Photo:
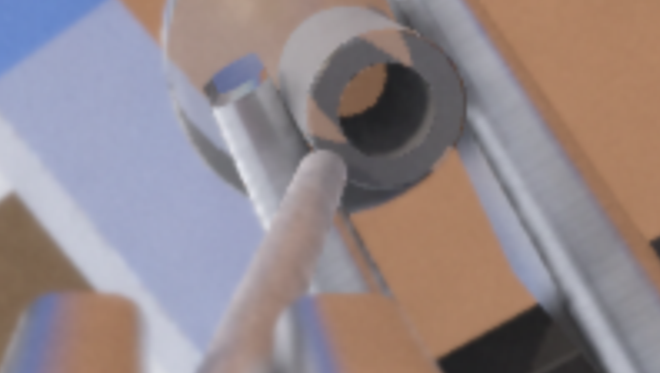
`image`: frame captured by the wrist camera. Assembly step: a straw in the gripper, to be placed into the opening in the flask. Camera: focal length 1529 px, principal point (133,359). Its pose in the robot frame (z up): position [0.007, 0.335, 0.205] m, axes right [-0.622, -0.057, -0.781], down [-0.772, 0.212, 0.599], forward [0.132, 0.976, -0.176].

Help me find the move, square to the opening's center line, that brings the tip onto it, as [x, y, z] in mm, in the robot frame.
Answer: [0.3, -3.2, -7.8]

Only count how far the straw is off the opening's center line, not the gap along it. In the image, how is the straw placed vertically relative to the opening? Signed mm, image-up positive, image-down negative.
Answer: -6 mm

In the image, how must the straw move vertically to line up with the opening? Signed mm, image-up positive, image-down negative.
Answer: +6 mm

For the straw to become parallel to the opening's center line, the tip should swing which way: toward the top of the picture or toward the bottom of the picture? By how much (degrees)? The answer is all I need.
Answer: Down, 1 degree

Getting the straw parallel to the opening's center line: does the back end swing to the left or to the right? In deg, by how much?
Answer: Right, 11 degrees

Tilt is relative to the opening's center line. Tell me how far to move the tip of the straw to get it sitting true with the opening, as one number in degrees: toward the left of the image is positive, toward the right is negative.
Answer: 11°

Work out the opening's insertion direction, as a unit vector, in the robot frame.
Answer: [0.35, 0.87, -0.34]

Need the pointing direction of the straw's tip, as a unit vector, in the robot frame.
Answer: [0.23, 0.84, -0.49]
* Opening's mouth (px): (386,111)
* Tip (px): (322,174)
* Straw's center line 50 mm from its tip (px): (263,315)
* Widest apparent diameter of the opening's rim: 99 px
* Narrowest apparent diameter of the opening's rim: 93 px
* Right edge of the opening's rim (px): (434,111)
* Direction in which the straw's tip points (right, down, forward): [0.19, -0.30, 0.93]

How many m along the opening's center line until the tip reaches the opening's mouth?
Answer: Hard to tell when looking along the axis: about 0.000 to 0.015 m. A side view would settle it.
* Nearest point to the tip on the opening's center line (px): (388,112)
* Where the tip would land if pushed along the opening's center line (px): (321,171)
